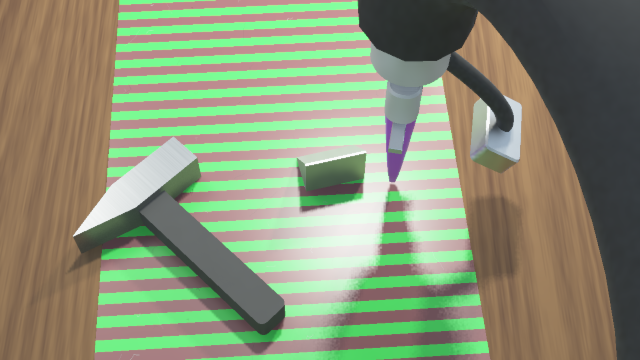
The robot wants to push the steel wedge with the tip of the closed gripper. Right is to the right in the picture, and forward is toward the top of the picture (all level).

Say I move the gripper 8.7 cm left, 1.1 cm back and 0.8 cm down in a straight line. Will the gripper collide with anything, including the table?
Yes.
